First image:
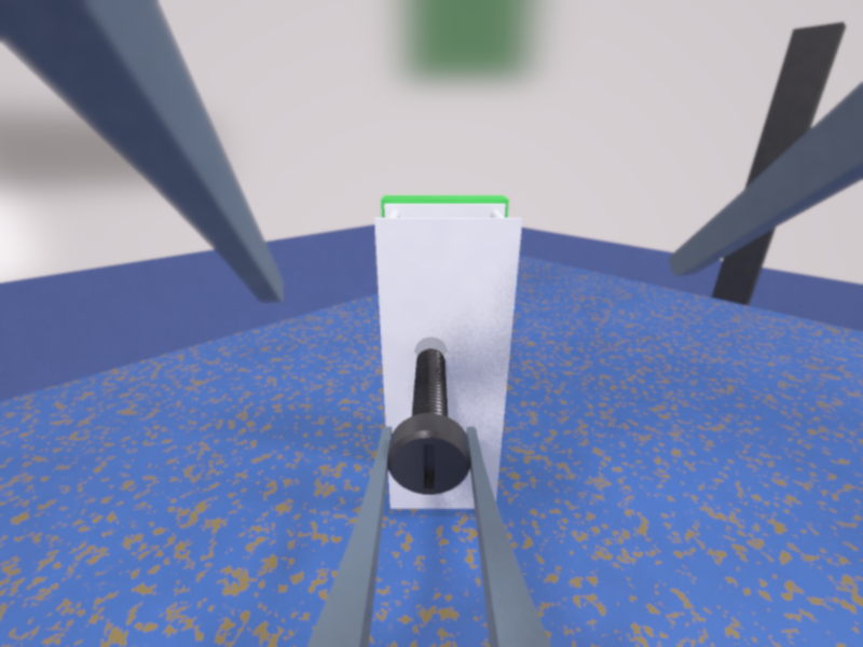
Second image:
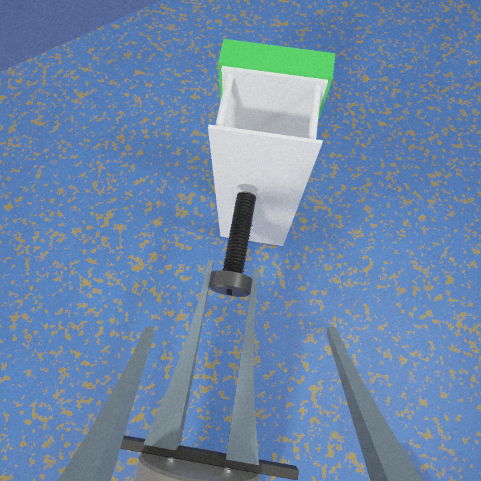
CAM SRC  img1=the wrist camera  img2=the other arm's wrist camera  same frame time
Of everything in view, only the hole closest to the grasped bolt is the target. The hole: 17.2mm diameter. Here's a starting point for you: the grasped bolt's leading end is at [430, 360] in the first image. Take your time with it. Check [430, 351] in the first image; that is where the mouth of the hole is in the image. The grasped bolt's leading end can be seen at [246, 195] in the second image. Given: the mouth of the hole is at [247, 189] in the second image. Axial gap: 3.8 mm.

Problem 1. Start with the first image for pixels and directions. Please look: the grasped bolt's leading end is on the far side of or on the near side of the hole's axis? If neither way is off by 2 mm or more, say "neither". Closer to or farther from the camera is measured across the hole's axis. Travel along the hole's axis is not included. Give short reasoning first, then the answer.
The first image: tip at [430, 360], hole at [430, 351]
The second image: tip at [246, 195], hole at [247, 189]
Let g be the gap along the axis, d the offset away from the first image's camera, and s the offset to the right in the first image
s ≈ -0.1 mm
In the first image it looks 5.0 mm out along the axis: 0.47 g + 0.88 d = 5.0
In the second image it looks 5.1 mm out along the axis: 0.88 g + 0.47 d - 0.03 s = 5.1
Solving: g = 3.9 mm, d = 3.6 mm
Answer: Far side
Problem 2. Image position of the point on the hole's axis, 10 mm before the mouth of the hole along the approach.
[430, 360]
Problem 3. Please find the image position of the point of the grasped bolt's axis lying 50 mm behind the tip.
[429, 419]
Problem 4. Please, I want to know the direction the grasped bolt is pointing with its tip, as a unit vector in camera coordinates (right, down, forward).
[0.01, -0.42, 0.91]
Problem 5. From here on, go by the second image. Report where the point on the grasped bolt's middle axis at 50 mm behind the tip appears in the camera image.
[235, 255]
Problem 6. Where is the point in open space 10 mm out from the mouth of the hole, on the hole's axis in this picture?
[245, 200]
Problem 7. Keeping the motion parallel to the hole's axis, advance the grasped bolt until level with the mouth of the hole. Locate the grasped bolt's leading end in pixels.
[247, 191]
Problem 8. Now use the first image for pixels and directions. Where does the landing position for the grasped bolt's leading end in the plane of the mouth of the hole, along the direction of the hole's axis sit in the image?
[430, 357]
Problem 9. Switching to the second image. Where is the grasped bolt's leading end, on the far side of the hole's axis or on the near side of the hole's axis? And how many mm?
Far side, 3.7 mm
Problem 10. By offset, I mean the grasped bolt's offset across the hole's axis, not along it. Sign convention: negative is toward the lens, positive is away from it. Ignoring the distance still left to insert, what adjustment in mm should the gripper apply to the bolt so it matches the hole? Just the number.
-3.7
